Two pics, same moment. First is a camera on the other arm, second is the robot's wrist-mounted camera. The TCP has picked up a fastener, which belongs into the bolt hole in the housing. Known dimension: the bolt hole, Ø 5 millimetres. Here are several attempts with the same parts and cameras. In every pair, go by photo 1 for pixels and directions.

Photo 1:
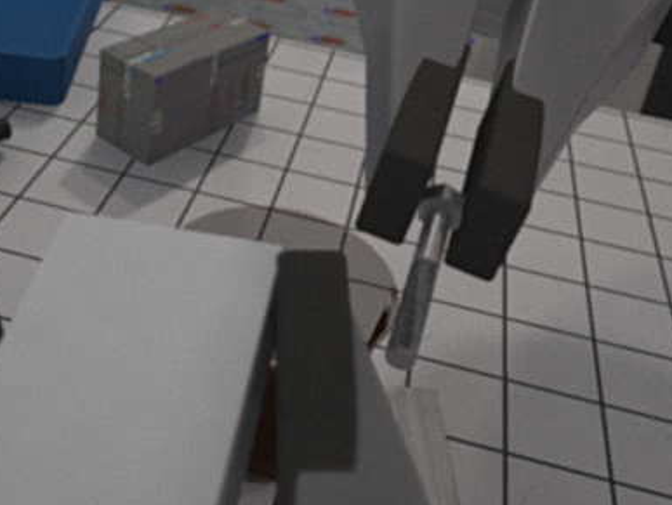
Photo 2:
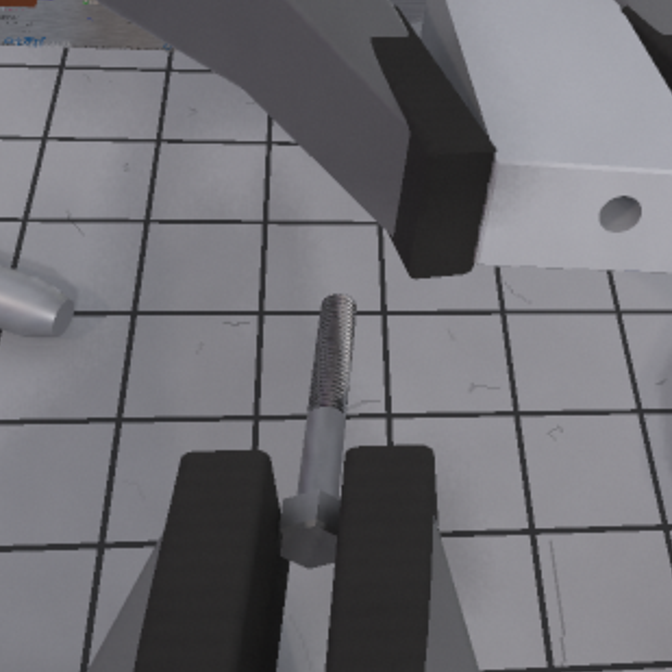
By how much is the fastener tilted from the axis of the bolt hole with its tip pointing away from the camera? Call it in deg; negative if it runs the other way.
-4
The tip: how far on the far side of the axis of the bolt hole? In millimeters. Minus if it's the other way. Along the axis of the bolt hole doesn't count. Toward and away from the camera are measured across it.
9.1

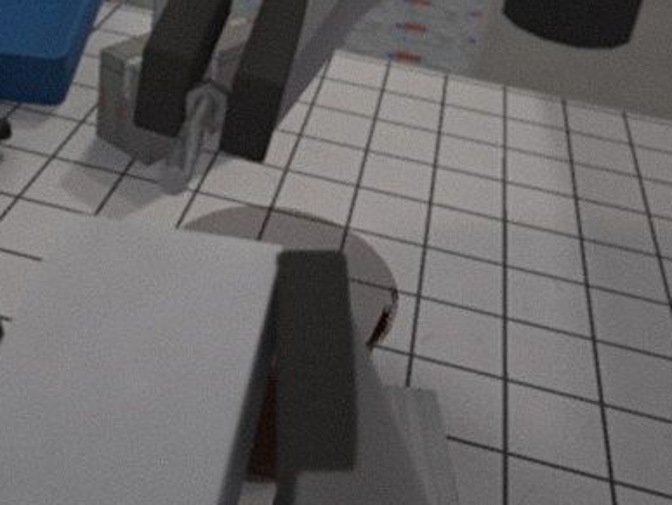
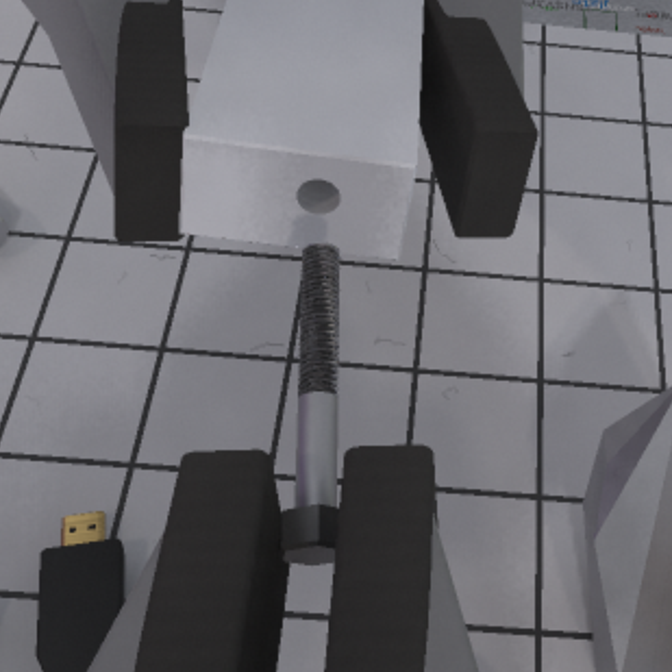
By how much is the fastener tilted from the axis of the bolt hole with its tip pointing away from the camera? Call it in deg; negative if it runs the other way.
-21
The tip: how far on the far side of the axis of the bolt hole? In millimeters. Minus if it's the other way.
-1.0

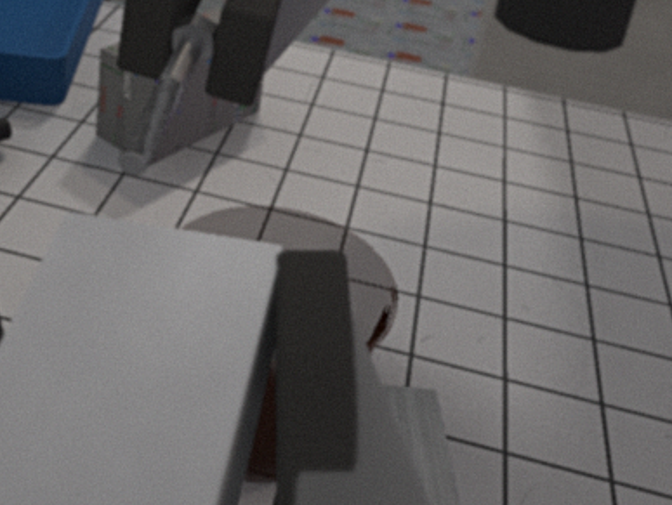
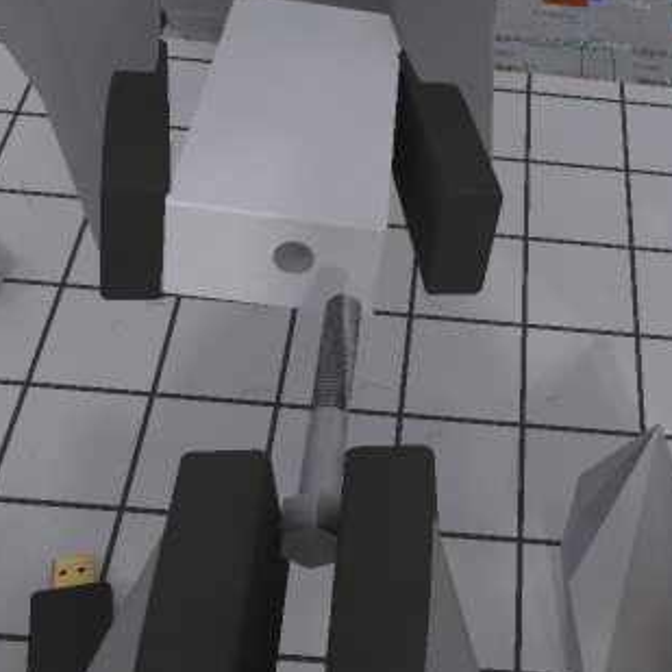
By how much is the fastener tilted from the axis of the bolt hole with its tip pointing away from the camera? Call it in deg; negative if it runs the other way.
-2
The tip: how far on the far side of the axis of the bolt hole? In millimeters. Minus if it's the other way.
-0.9

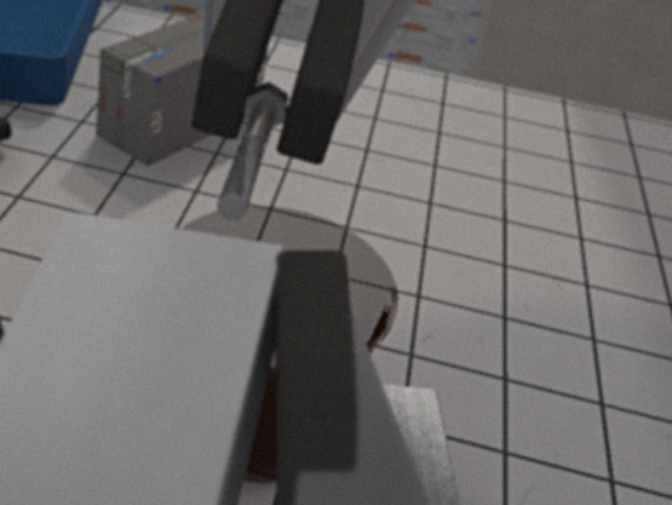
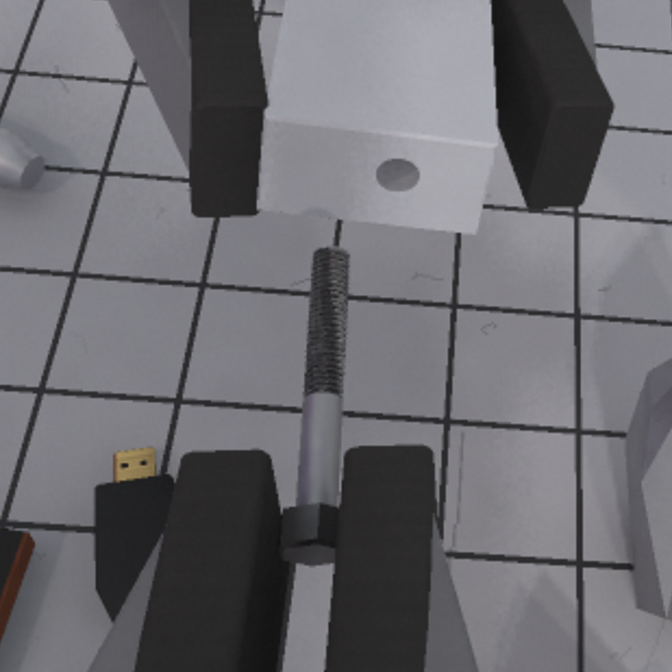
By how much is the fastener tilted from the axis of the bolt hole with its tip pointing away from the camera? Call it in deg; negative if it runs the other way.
-14
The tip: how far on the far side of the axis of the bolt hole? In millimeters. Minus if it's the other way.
0.4

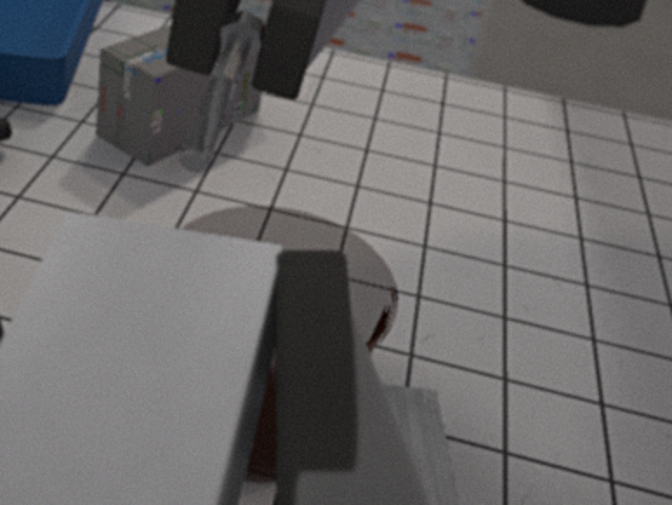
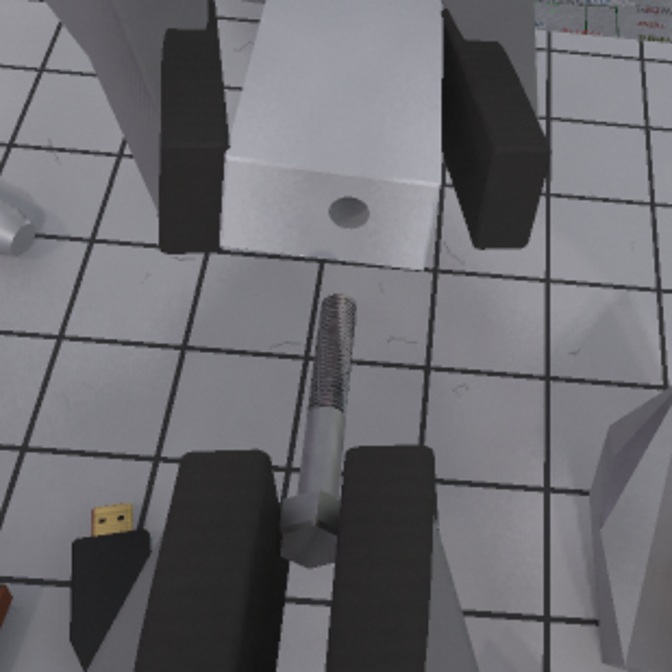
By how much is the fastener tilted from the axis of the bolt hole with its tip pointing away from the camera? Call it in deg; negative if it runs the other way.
0
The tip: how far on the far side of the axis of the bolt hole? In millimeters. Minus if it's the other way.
0.0

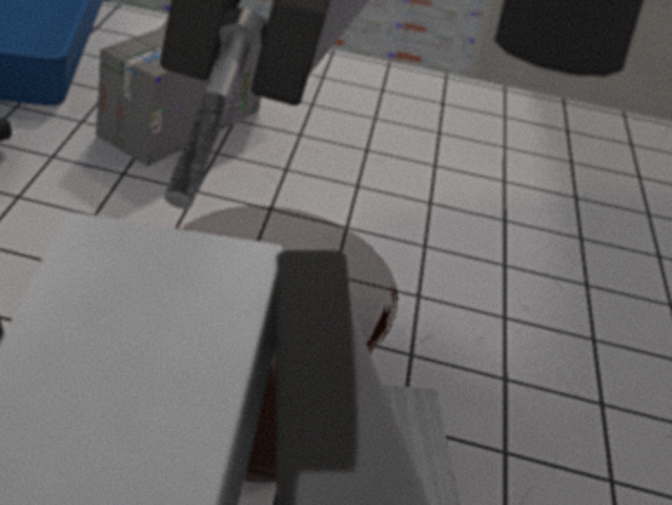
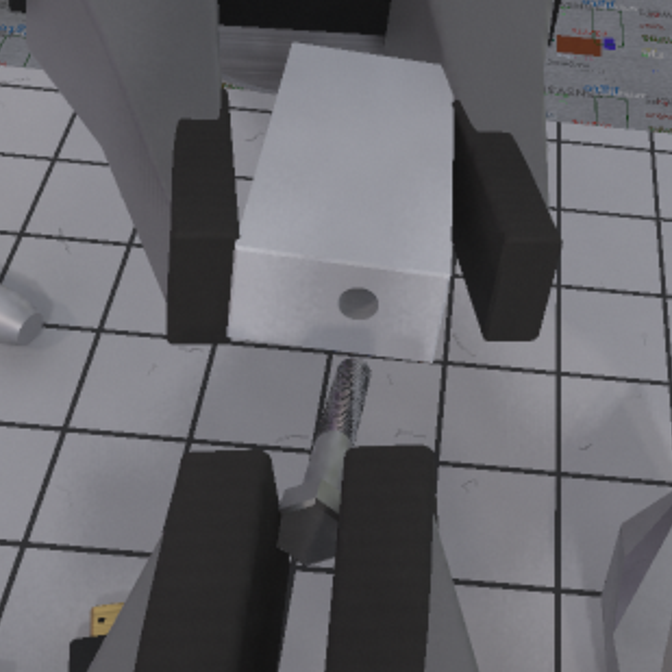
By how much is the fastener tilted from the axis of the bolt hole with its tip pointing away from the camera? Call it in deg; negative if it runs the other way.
15
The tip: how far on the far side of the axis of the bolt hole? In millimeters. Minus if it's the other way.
1.5
